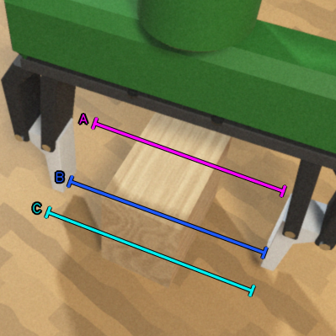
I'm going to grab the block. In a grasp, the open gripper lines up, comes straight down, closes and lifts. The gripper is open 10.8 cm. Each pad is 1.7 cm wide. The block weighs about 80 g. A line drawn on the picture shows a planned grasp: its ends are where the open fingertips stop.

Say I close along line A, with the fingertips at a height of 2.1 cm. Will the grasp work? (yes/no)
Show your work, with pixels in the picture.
Open fingertips: (94, 123) and (283, 191)
Way in: clear.
The fingers overlap it by 3.4 cm from their tips.
Width at the pads: 3.7 cm
Once gripped, the pads press on it head-on.
Weight: about 80 g
Center of mass: (165, 196), 3.1 cm horizontally from the middle of where it's gripped
The pads can hold that.
Answer: yes
